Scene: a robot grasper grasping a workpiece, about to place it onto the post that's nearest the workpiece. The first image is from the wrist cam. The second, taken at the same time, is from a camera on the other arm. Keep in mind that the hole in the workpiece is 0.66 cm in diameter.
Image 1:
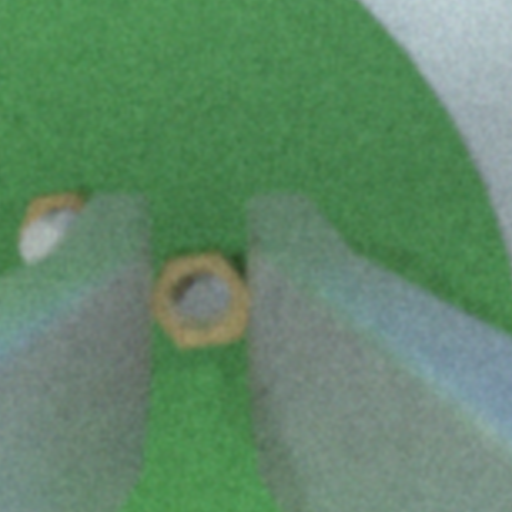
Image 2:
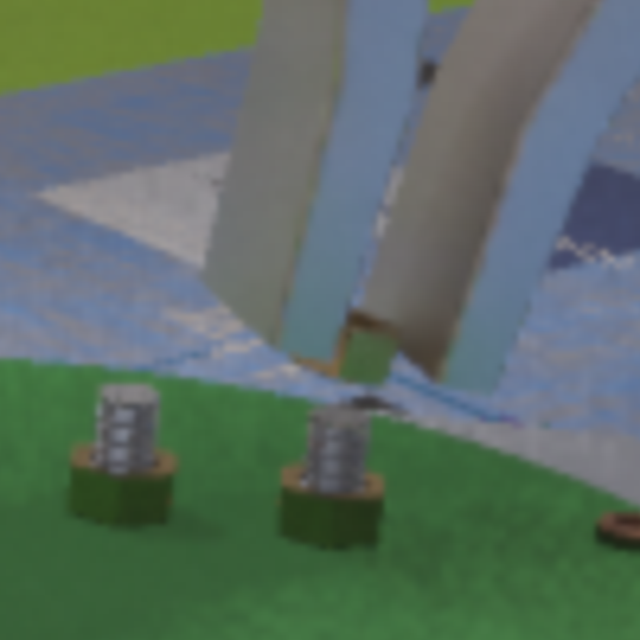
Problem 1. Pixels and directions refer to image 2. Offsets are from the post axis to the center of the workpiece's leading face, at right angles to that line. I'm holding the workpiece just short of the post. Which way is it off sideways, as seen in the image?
Left.
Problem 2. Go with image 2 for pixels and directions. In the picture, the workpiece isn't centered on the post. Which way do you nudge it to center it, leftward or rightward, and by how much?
Rightward, 1.0 mm
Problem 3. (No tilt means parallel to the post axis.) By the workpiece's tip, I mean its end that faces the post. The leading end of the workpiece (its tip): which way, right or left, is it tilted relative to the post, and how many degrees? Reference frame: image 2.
Left, 11°
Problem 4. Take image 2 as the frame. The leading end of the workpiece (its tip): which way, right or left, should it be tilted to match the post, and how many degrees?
Right, 11°
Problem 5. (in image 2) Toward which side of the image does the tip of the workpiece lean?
Left
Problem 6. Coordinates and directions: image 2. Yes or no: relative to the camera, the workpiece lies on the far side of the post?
Yes
